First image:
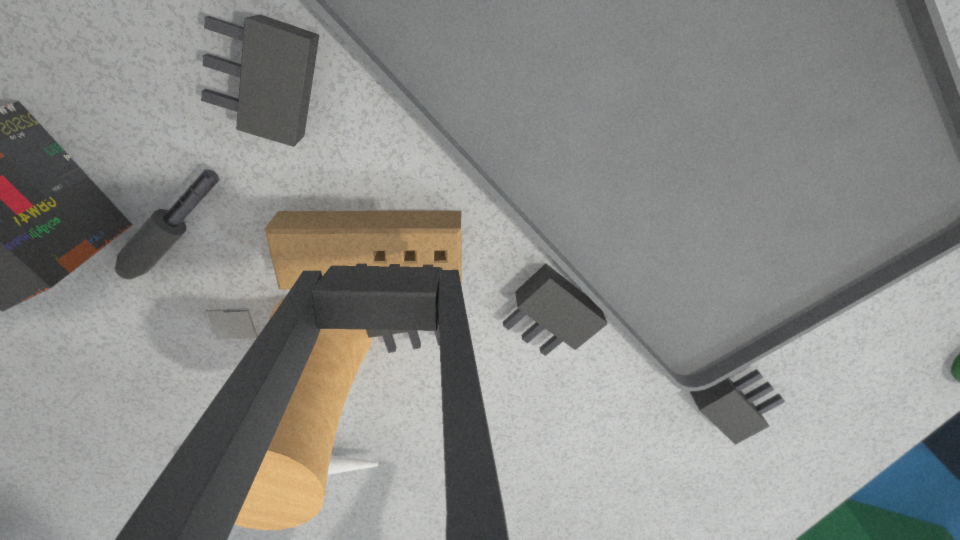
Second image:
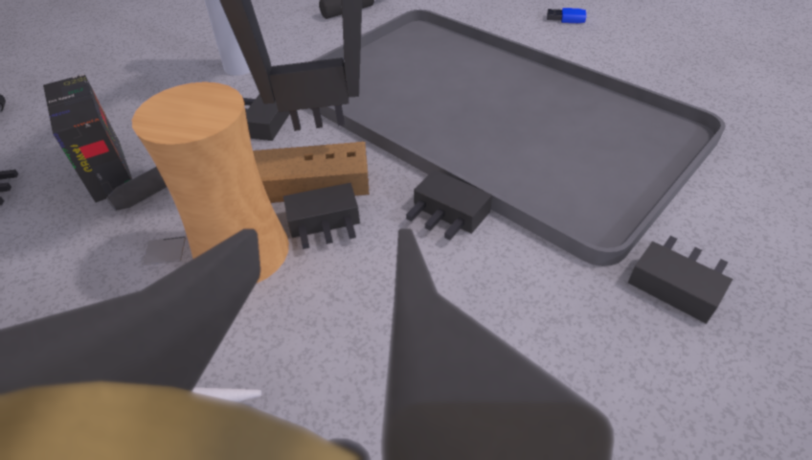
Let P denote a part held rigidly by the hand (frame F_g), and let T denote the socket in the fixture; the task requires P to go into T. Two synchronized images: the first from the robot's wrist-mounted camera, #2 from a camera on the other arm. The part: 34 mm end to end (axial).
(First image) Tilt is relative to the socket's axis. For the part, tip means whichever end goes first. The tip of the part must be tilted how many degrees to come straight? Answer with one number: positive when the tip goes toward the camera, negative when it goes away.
+7.9°
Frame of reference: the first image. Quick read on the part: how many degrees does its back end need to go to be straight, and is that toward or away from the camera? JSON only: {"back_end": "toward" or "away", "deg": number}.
{"back_end": "away", "deg": 7.9}
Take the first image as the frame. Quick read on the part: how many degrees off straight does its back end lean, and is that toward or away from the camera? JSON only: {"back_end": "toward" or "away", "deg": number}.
{"back_end": "toward", "deg": 7.9}
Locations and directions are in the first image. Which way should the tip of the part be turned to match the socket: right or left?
Left
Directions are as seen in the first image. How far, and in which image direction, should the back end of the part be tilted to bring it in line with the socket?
5.0° to the right
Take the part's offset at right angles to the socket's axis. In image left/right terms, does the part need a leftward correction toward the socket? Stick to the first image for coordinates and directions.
No
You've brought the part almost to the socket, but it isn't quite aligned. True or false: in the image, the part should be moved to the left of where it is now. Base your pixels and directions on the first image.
False
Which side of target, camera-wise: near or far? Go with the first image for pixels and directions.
Near.
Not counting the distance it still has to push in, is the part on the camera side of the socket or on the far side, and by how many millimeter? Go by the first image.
On the camera side, 4 mm.
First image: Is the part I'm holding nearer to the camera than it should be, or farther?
It's nearer than it should be.
